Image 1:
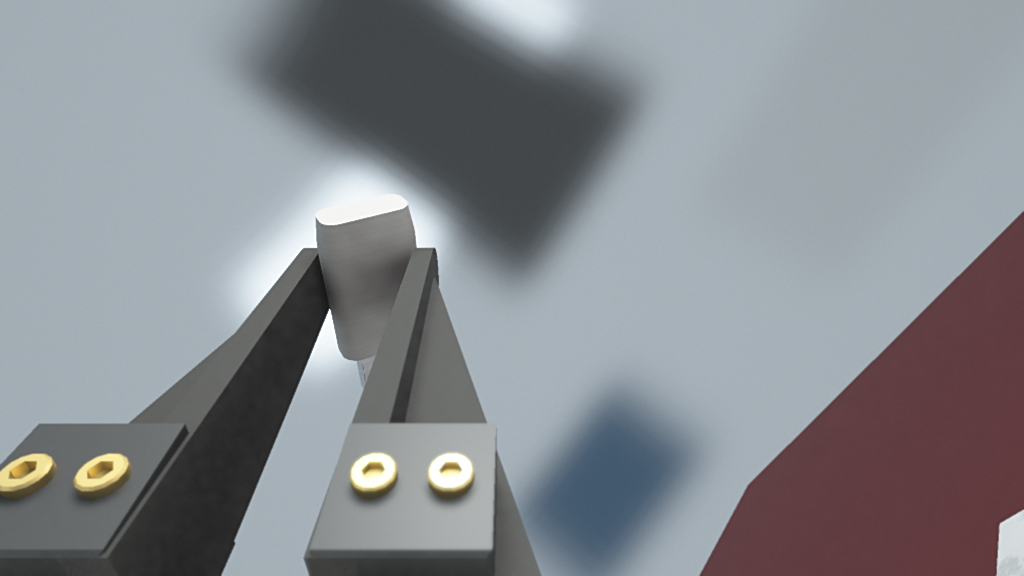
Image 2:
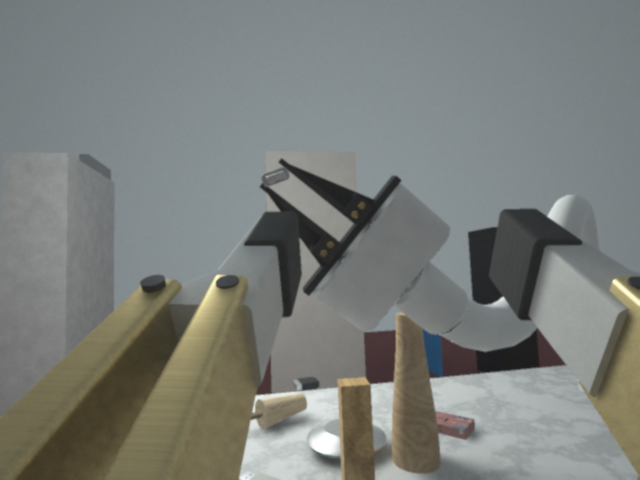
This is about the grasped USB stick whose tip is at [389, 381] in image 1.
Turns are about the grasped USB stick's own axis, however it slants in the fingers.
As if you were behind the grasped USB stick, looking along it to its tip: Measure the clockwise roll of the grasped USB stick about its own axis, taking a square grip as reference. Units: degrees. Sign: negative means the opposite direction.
-32
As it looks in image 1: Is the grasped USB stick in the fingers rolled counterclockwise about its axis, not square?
Yes
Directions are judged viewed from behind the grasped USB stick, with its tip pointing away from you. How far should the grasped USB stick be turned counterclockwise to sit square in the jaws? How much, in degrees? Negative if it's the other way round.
-32
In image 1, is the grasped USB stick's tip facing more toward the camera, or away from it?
Away
